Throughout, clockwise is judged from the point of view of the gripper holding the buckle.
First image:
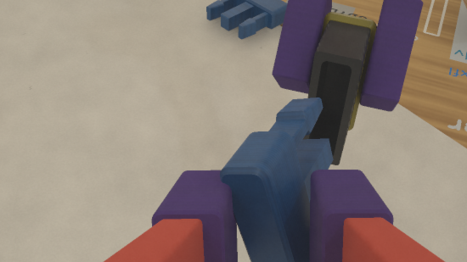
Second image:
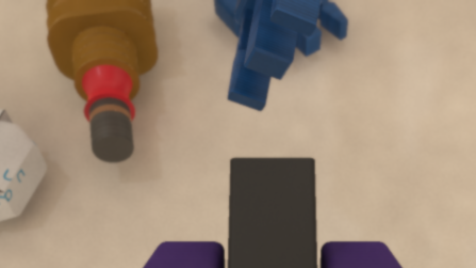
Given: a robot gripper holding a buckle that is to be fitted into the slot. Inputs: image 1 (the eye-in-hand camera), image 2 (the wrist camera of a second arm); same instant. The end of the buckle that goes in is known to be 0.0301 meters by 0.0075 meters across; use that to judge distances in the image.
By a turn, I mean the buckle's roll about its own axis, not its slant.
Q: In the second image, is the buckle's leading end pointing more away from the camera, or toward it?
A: Toward

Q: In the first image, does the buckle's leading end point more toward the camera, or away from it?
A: Away

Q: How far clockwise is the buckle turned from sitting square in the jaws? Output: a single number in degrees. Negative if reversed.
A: -15

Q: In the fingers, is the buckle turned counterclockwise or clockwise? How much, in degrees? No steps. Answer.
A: Counterclockwise, 15°
